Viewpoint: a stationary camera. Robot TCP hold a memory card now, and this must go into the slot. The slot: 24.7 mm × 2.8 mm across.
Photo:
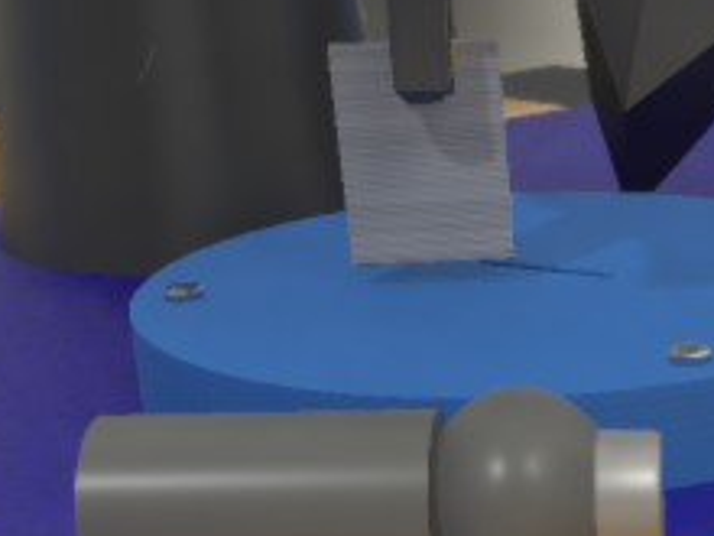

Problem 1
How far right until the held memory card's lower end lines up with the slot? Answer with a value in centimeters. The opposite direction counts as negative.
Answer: +1.6

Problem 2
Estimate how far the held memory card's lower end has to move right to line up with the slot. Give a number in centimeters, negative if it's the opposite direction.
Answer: +1.6

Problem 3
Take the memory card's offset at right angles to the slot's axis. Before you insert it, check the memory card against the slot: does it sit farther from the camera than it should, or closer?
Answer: Closer

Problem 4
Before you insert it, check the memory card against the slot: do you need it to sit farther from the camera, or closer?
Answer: Farther

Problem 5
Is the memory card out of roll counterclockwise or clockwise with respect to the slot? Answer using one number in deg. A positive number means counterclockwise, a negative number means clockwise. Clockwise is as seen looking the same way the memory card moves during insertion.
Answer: +28

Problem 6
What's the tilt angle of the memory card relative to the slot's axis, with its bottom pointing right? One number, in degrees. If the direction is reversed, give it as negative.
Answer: +1

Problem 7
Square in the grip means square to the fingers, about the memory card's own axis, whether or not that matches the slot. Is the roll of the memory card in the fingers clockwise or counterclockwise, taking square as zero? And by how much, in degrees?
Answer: 0°
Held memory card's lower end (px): [434, 259]
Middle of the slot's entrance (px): [543, 267]
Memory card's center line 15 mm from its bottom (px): [424, 160]
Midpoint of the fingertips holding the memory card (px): [427, 93]
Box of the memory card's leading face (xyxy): [353, 254, 515, 265]
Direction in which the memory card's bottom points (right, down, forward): [0.02, 0.90, 0.44]
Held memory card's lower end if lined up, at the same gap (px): [542, 243]
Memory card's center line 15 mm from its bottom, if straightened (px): [426, 159]
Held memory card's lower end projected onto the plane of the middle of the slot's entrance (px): [436, 284]
